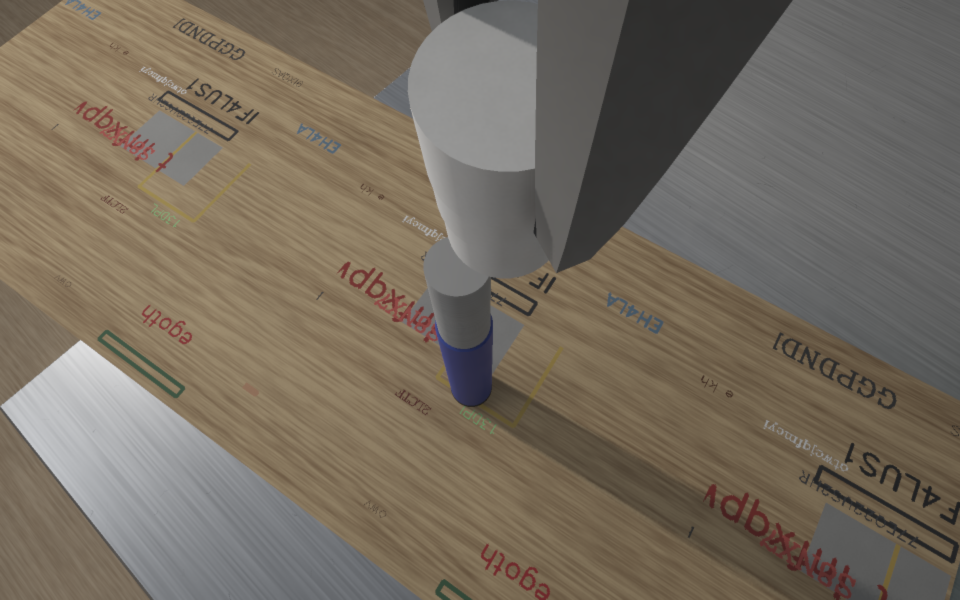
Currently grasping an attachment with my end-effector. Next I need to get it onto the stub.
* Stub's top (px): [457, 265]
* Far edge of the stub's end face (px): [456, 235]
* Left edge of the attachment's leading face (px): [446, 225]
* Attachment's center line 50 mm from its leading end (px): [507, 92]
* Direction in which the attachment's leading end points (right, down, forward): [0.04, 0.28, 0.96]
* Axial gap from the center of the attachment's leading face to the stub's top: 18.6 mm
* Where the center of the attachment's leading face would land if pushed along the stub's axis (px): [503, 258]
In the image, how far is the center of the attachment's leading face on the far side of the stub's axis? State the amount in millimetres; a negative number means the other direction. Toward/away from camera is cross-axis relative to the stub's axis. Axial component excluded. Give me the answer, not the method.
1.7
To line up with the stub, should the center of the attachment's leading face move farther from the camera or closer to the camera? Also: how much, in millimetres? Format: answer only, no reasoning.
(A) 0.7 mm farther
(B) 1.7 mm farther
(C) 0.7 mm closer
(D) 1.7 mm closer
D
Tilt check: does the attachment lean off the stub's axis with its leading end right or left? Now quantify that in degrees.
Right, 1°
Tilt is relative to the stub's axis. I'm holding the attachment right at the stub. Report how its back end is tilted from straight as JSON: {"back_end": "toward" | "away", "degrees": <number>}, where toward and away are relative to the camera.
{"back_end": "toward", "degrees": 7}
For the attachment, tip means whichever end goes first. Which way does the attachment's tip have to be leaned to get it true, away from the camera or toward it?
Toward
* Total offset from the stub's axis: 13.0 mm
